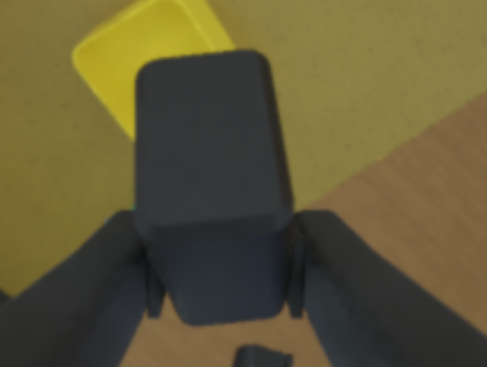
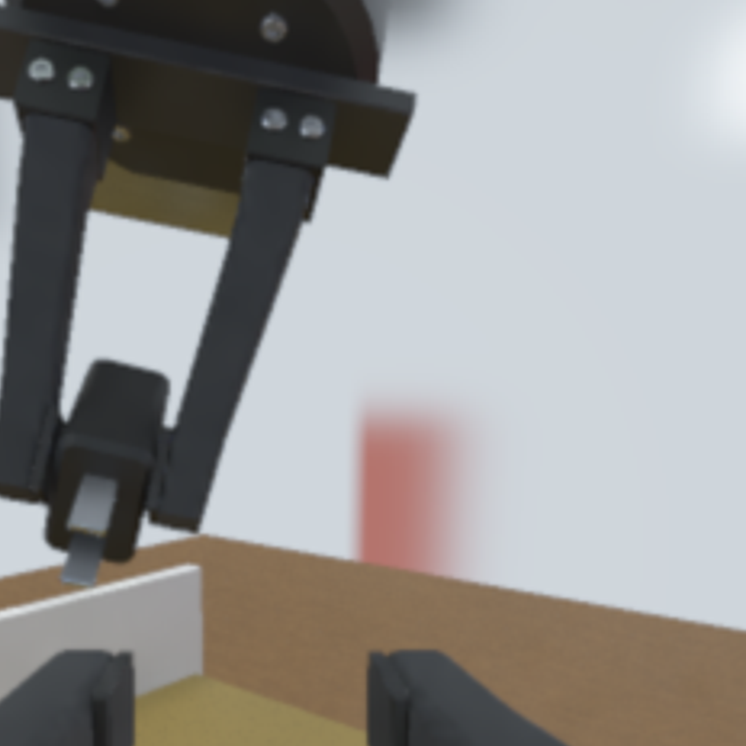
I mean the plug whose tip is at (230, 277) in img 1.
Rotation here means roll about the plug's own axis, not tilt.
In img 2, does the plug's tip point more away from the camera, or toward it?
toward

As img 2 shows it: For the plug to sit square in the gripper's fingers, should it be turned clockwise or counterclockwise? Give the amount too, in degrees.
counterclockwise, 5°

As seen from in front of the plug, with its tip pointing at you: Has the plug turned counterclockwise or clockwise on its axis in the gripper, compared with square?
clockwise

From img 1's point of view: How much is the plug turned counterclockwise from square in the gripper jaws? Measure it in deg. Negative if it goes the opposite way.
5
